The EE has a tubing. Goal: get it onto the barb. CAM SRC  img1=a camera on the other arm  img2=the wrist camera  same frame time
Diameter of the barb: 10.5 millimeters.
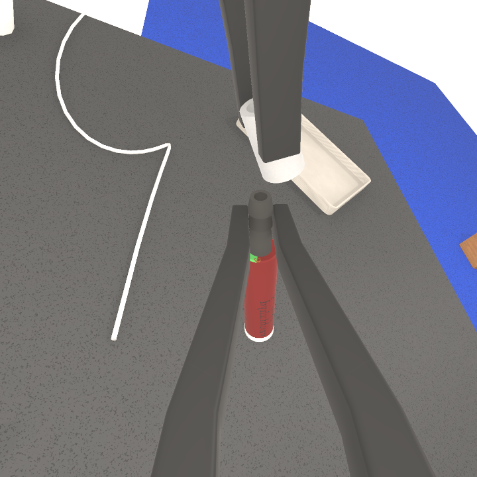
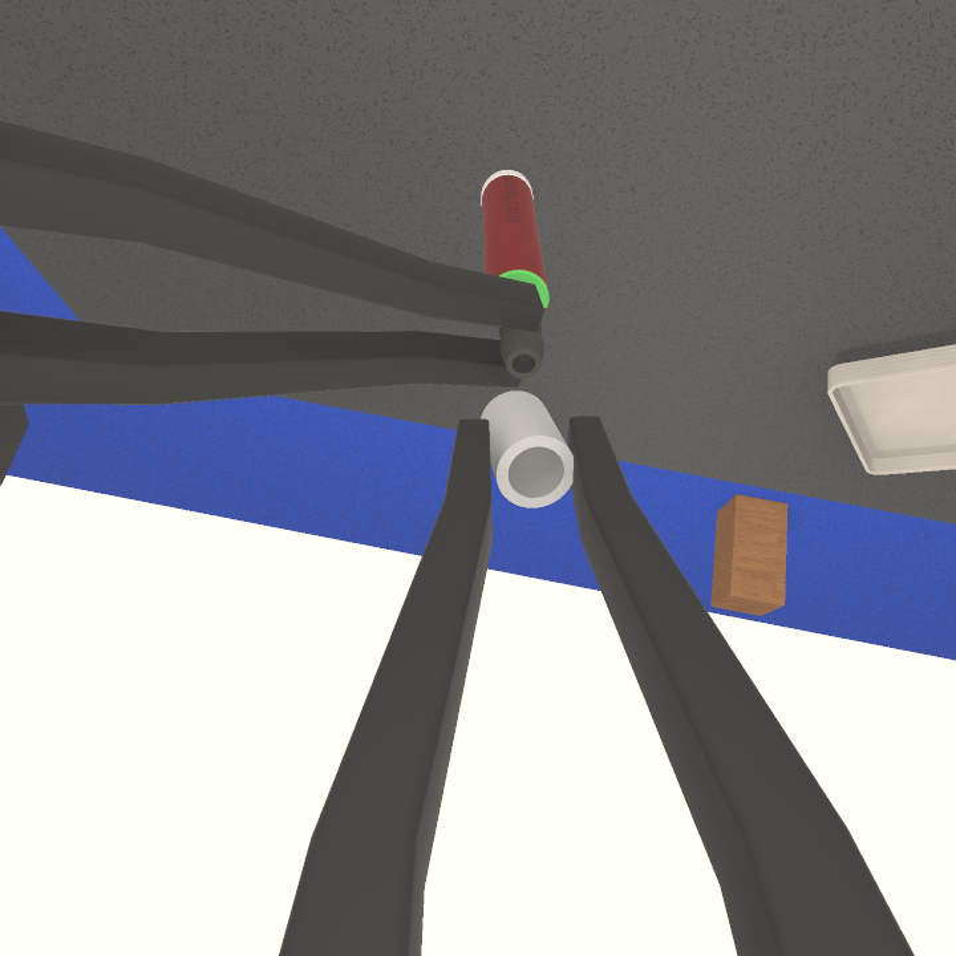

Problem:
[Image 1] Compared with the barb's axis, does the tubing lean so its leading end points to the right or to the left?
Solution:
Right
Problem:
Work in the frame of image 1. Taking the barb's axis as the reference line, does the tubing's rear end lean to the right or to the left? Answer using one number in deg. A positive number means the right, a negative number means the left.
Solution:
-17.3
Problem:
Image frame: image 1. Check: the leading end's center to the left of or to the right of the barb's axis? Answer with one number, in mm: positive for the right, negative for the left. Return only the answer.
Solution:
7.9
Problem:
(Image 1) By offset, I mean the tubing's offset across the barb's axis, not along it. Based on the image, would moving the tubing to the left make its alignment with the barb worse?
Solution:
No
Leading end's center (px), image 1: [283, 170]
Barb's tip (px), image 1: [260, 196]
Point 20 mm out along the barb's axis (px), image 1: [261, 150]
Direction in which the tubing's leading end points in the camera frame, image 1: [0.33, 0.68, 0.65]
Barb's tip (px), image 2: [523, 363]
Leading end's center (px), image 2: [514, 423]
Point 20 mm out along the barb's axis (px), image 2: [529, 418]
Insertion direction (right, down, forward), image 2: [-0.01, -0.69, 0.73]
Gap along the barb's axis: 12.2 mm
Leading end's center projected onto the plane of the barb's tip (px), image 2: [511, 390]
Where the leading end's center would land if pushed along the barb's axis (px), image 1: [281, 196]
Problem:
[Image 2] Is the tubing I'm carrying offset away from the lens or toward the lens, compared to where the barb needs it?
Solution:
It's offset away from the lens.
